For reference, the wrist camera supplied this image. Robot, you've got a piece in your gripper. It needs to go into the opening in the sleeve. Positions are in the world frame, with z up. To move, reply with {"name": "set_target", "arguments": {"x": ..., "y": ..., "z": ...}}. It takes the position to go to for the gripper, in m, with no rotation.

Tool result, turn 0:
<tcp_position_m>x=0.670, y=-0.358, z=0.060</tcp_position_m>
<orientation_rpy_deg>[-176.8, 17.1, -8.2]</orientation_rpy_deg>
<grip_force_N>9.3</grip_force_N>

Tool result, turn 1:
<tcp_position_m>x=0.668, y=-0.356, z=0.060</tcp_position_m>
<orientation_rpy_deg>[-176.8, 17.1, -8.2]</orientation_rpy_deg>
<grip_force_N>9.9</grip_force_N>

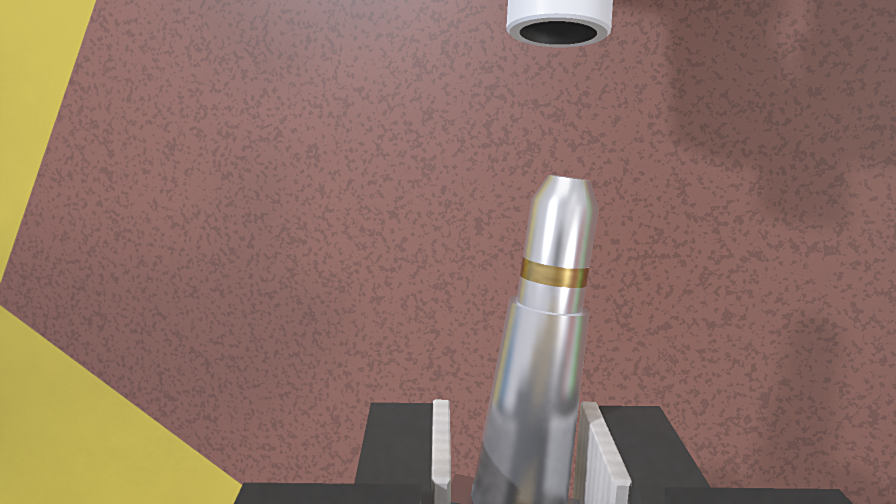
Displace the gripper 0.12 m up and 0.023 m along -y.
{"name": "set_target", "arguments": {"x": 0.668, "y": -0.379, "z": 0.180}}

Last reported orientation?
[-176.8, 17.1, -8.2]
